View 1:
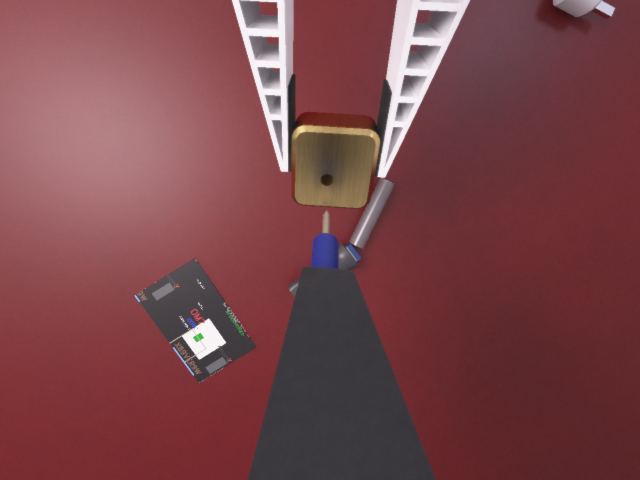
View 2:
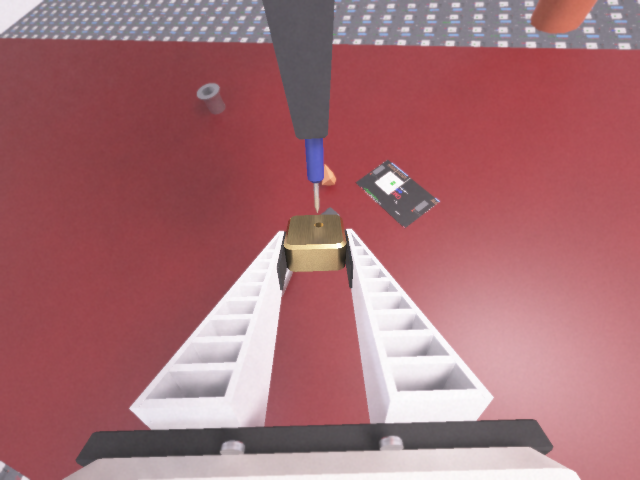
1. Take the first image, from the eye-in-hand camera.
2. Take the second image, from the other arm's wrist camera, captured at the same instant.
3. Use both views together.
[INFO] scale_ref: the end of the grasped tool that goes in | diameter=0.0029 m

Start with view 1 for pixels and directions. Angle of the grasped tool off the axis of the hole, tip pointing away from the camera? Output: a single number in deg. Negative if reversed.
1
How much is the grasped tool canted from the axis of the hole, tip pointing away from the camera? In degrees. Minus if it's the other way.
1
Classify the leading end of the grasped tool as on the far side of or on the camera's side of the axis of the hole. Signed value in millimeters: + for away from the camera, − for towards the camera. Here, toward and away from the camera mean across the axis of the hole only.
13.9
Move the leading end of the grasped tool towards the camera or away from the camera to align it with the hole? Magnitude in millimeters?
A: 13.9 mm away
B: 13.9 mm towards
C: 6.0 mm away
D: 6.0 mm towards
B
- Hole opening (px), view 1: [326, 180]
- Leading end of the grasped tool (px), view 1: [326, 210]
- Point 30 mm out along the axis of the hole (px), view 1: [325, 226]
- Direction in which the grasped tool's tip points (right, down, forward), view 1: [0.05, -0.60, 0.80]
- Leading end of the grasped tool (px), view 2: [317, 212]
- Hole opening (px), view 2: [318, 224]
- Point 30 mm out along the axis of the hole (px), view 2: [316, 171]
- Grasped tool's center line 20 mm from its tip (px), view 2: [315, 180]
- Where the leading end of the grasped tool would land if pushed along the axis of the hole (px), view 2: [317, 213]
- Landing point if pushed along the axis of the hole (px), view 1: [326, 210]
